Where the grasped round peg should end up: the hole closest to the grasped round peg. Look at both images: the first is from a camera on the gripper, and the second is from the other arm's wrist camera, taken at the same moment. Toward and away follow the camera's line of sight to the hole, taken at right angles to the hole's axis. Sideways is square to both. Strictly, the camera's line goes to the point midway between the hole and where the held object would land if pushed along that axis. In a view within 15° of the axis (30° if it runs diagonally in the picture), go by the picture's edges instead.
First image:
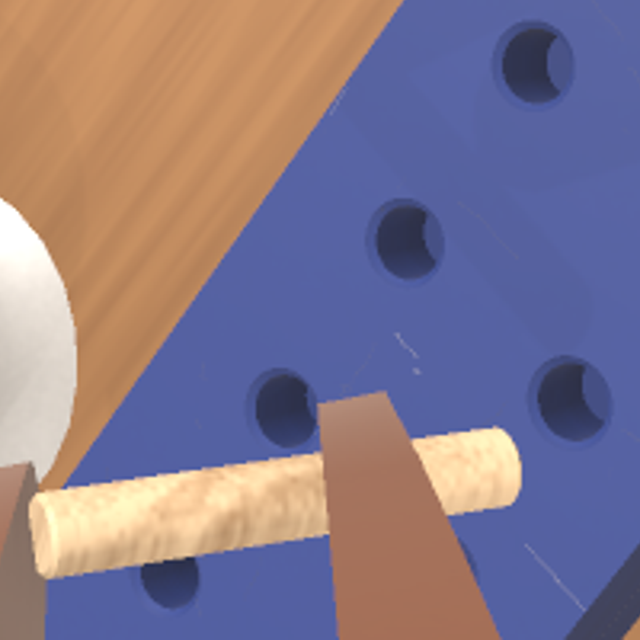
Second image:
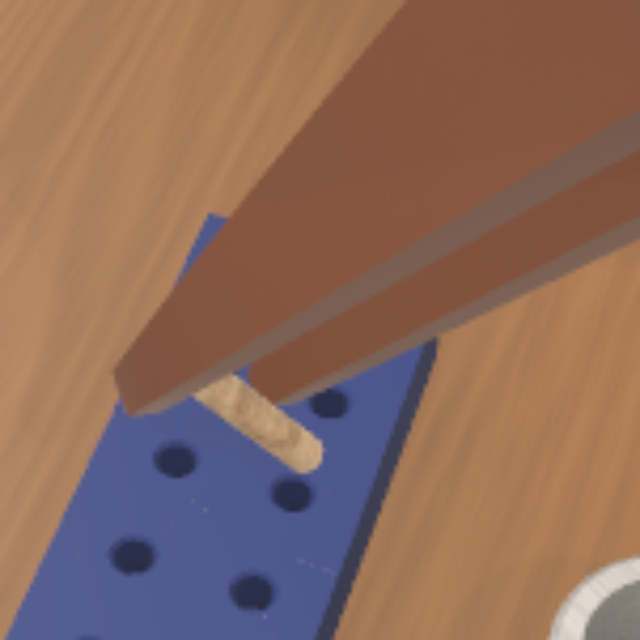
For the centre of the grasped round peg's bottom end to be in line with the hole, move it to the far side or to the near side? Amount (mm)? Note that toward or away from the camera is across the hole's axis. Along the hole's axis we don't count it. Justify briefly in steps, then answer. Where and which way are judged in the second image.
The second image: tip at (306, 455), hole at (293, 492)
The first image: tip at (504, 466), hole at (569, 403)
Let g be the gap along the axis, d the offset away from the second image's camera, and s the offset to the right in the second image
s ≈ 1.3 mm
In the second image it looks 4.6 mm out along the axis: 0.59 g + 0.81 d = 4.6
In the first image it looks 5.0 mm out along the axis: 0.44 g - 0.65 d - 0.63 s = 5.0
Solving: g = 10.4 mm, d = -1.9 mm
=> far side, 1.9 mm

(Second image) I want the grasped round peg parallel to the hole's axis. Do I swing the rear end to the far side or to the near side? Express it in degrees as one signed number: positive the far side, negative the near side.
18

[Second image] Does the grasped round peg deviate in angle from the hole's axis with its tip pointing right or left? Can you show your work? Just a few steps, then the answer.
Tip at (306, 455)
20 mm back along its center line: (227, 395)
If it were straight, that would be at (315, 347)
The difference has a component of 84.4 px left
At about 8.93 px/mm, that's 84.4 / 8.93 = 9.5 mm
Its rear end leans asin(9.5 / 20) = 28° that way, so its tip points right
=> right
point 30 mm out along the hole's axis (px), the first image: (344, 479)
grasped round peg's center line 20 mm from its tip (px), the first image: (210, 510)
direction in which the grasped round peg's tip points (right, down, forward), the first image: [0.89, 0.00, 0.45]
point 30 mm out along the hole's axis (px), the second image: (305, 336)
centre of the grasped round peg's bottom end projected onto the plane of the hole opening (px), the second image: (302, 506)
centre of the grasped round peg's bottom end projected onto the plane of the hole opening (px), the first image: (574, 439)
